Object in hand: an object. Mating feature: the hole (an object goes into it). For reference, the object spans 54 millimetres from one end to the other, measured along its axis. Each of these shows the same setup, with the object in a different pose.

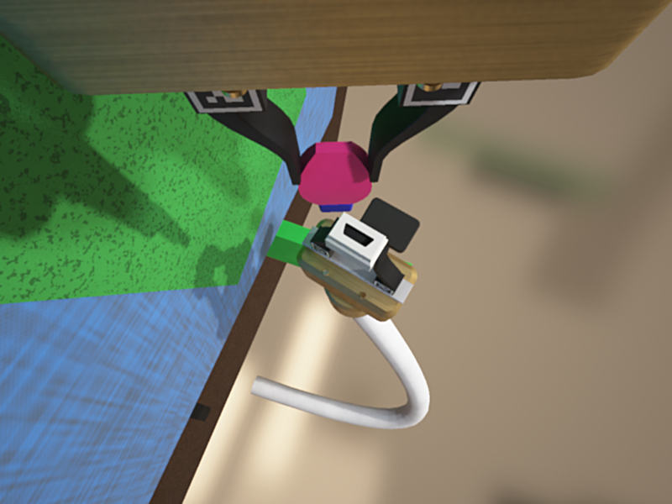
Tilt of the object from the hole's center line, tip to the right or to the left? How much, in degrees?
0 deg

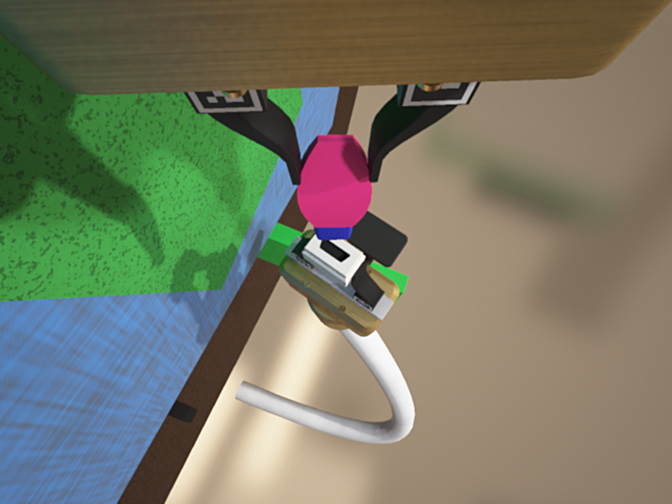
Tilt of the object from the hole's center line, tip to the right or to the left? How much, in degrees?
Left, 1 deg

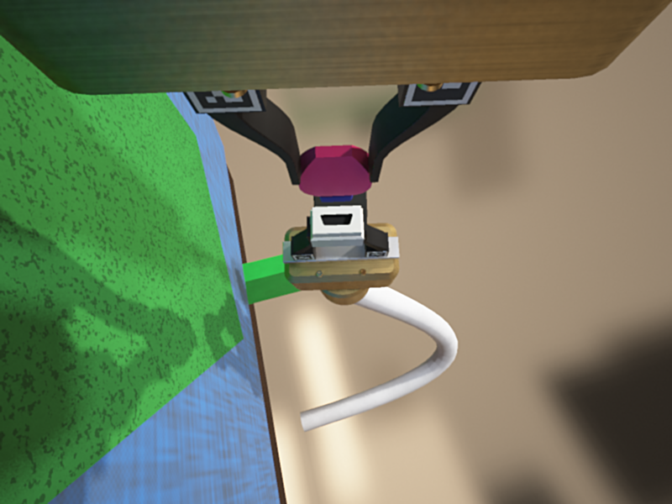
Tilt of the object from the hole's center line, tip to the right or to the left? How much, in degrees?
0 deg

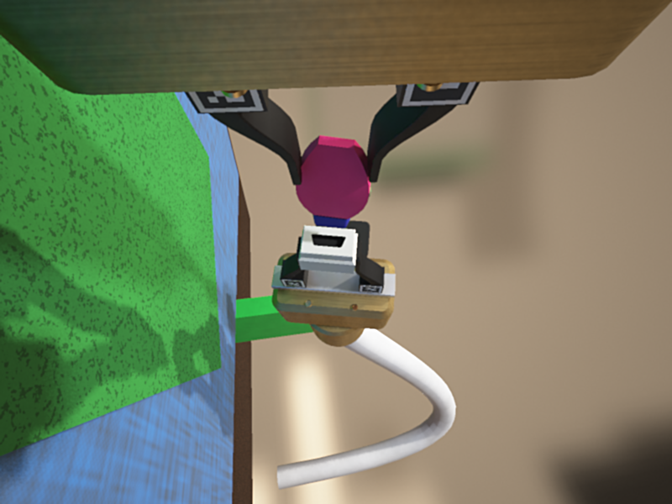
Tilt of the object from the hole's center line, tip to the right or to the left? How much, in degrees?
Left, 3 deg

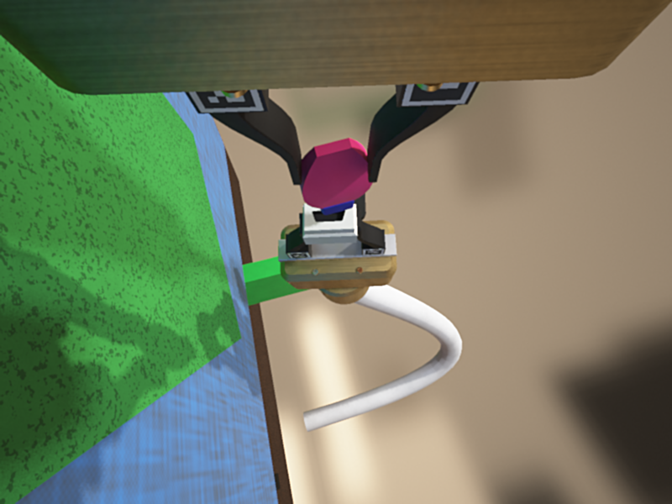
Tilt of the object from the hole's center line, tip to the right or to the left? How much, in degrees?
0 deg

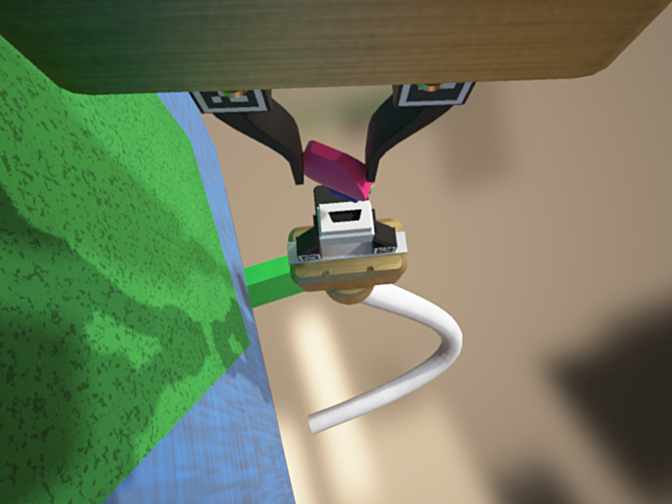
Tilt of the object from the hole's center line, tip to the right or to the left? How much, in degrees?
Right, 7 deg

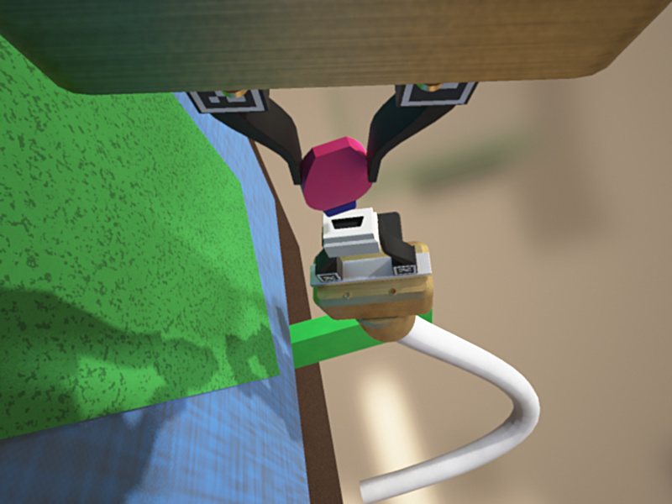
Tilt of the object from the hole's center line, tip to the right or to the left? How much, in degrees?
Left, 5 deg

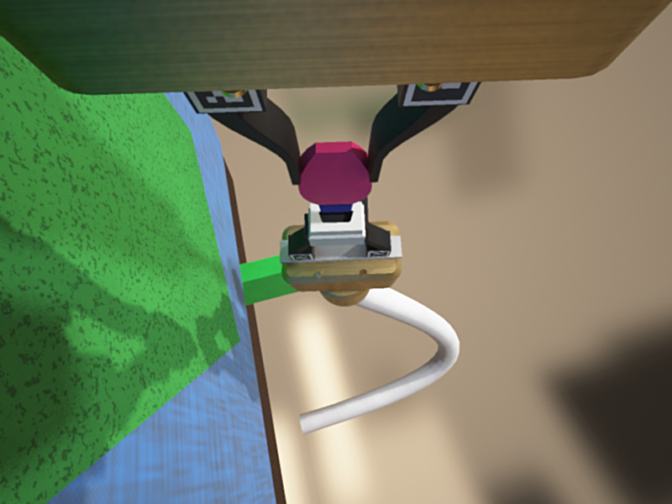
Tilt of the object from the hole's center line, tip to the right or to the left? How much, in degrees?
0 deg
